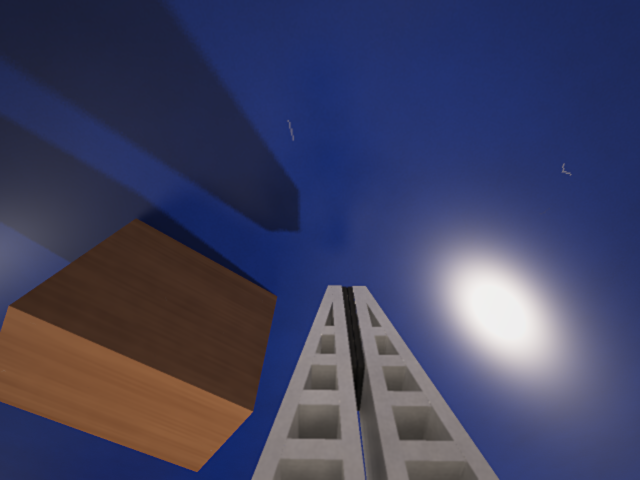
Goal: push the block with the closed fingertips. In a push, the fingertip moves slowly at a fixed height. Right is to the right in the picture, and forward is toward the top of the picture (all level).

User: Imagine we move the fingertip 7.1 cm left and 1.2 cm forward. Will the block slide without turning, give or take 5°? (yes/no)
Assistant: no

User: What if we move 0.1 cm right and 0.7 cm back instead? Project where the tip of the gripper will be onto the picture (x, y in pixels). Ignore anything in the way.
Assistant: (347, 320)

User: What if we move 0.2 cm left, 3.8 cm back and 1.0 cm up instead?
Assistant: (338, 406)

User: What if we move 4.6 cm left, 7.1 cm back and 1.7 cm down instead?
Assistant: (243, 399)
